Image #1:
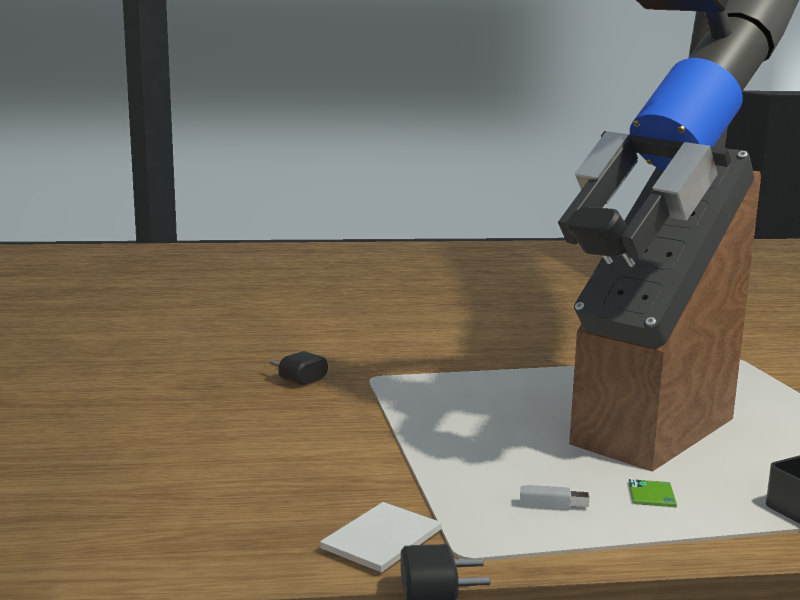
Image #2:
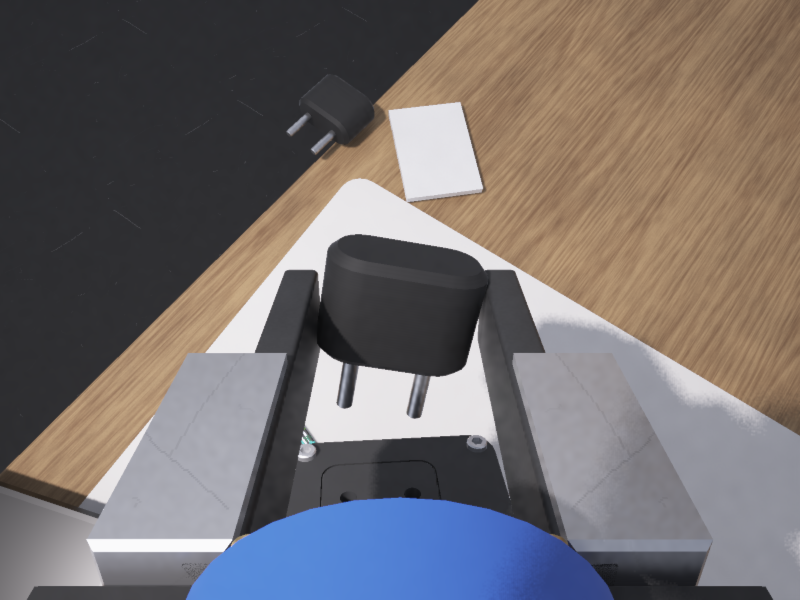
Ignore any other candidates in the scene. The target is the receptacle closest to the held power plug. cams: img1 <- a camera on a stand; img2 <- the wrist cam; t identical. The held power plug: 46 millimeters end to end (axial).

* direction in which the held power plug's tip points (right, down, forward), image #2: [-0.18, 0.88, 0.44]
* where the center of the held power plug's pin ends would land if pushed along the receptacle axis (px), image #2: (380, 498)
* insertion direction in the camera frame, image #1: [0.42, 0.63, 0.66]
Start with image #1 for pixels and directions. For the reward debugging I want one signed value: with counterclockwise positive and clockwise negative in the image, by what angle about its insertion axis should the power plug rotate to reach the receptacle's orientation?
4°
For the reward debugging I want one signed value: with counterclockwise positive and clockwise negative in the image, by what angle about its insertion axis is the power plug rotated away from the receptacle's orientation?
-4°
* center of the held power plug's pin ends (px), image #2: (378, 410)
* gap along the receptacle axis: 32.6 mm
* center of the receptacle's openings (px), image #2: (380, 495)
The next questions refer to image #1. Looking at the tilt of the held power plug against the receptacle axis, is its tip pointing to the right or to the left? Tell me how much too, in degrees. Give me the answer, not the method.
right, 9°
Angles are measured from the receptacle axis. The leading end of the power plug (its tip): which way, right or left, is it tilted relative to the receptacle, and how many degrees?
Right, 9°
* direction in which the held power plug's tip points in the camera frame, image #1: [0.55, 0.64, 0.54]
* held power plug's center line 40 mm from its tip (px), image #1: (595, 223)
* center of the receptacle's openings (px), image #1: (632, 294)
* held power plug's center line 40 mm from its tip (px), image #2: (405, 276)
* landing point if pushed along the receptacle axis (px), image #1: (633, 293)
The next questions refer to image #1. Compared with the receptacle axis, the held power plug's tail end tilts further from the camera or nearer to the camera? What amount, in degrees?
further, 6°
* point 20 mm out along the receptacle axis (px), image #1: (625, 276)
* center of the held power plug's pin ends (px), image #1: (621, 263)
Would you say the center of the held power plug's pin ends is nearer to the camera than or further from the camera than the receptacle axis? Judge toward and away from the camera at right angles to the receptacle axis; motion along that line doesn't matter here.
further
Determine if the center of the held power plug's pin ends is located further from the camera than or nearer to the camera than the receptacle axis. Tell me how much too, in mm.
further, 0.7 mm
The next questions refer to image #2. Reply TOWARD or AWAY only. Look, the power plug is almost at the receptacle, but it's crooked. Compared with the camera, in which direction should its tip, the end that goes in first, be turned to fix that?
AWAY
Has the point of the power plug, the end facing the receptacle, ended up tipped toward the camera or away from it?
Toward the camera
